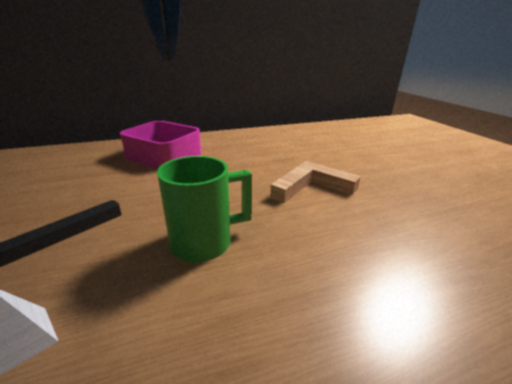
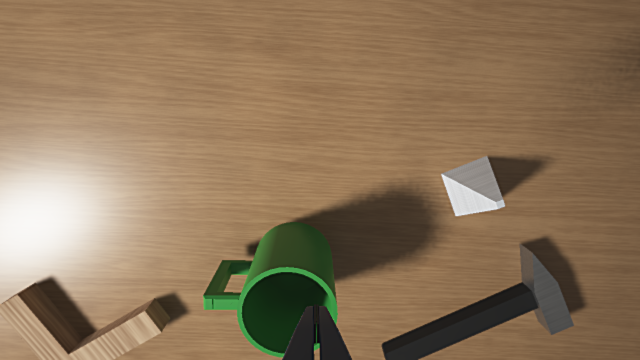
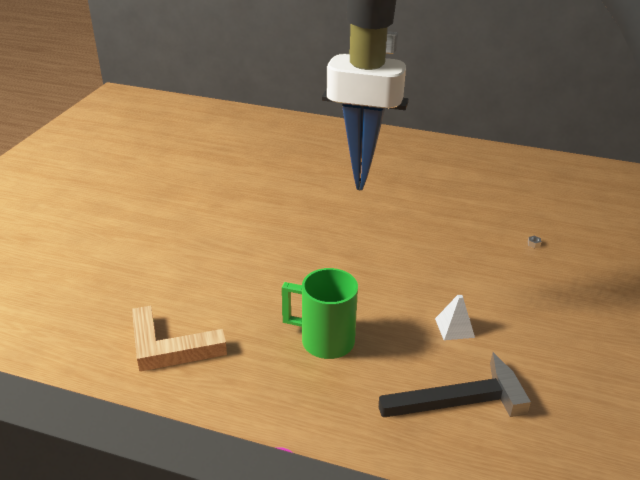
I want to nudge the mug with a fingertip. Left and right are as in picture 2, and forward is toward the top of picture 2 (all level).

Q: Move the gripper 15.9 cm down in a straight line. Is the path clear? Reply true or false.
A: true
